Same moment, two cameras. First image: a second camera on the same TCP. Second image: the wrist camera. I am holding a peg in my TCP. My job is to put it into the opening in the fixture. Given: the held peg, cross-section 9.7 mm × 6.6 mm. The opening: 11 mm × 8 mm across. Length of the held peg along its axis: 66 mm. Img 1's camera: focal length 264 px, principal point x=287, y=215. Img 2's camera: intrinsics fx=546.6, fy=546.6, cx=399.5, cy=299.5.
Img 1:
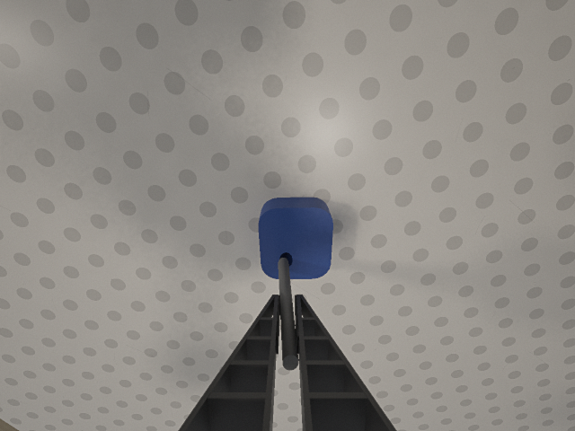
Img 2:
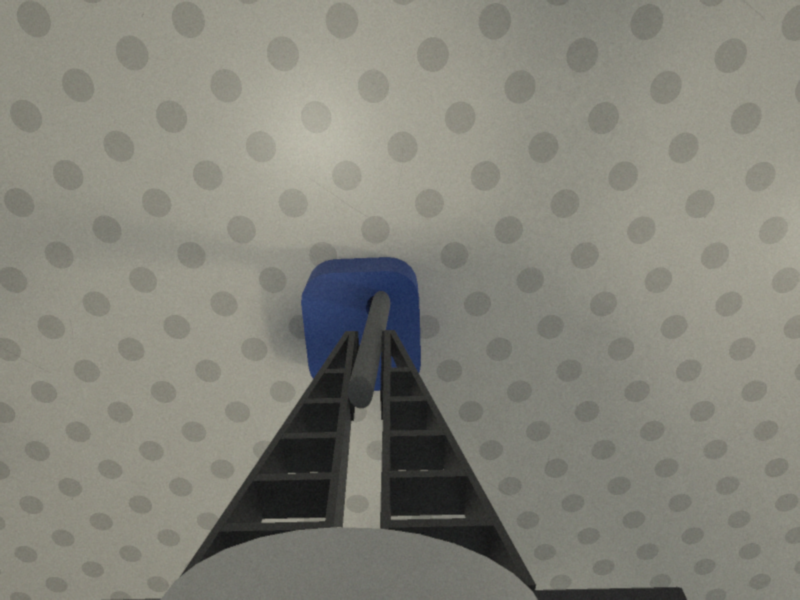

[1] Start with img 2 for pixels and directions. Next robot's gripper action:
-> Tilt the peg's rear end 4° to the right, pivoting on its tip. Shift the peg 2 mm to the left and 3 mm further from the camera. Then push it straight in.

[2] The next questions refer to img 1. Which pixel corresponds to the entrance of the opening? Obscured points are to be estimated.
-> x=286, y=260

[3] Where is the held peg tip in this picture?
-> x=283, y=263

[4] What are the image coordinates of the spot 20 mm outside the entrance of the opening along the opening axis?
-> x=286, y=280

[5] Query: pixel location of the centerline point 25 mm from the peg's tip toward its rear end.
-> x=285, y=291

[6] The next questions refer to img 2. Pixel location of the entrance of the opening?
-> x=376, y=309

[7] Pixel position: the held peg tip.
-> x=381, y=303

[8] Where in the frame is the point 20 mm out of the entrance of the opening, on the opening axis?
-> x=375, y=331

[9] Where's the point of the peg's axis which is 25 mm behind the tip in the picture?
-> x=375, y=329

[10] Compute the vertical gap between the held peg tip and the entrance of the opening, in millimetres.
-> 0

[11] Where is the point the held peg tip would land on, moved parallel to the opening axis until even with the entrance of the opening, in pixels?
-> x=381, y=302

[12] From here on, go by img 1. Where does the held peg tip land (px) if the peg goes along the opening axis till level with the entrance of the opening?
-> x=283, y=263

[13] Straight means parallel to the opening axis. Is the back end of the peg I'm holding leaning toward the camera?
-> No.

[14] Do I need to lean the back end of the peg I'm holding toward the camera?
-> Yes.
